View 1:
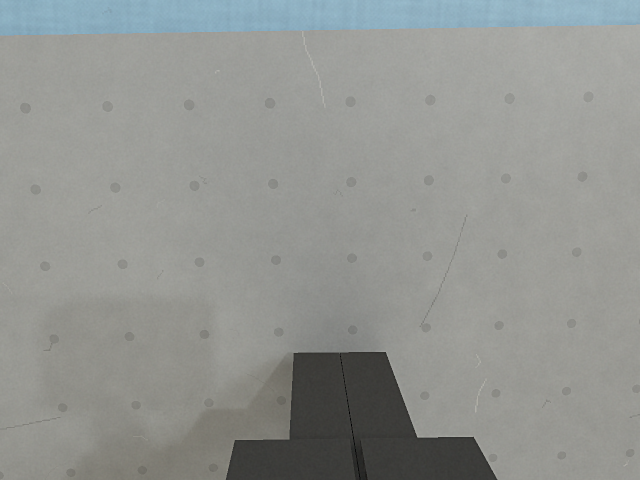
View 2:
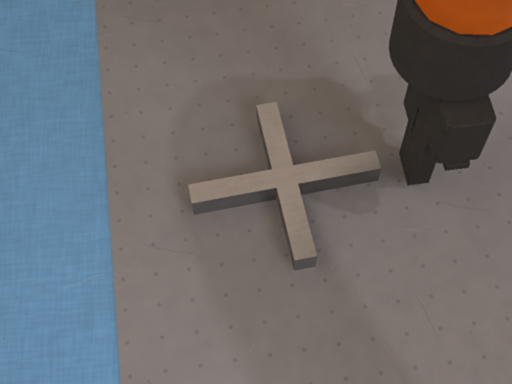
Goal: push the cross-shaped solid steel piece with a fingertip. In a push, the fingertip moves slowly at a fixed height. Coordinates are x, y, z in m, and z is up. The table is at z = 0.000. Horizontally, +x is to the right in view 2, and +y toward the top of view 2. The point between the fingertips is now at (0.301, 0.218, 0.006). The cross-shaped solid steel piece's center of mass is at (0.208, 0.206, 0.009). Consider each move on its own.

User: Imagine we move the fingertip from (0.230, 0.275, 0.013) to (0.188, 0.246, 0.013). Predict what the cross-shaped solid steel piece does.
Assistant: It slides, and turns counterclockwise by about 20° (seen from above).

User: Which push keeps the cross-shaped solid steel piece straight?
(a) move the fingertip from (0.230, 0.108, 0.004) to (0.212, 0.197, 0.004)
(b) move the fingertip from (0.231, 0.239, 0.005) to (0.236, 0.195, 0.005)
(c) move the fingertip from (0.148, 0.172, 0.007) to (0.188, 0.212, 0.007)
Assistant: (a)

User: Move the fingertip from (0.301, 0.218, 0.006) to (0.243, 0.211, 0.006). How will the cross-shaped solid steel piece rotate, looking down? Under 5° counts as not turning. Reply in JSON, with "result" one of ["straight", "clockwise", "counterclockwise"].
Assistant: {"result": "straight"}

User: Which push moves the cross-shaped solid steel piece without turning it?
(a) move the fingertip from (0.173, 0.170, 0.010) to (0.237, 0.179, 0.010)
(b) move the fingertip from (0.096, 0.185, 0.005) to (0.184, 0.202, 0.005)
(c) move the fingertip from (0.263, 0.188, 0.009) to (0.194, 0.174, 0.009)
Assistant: (b)

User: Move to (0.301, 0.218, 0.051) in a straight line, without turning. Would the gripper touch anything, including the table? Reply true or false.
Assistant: false

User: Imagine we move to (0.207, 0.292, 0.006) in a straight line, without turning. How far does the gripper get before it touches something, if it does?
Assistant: About 0.027 m
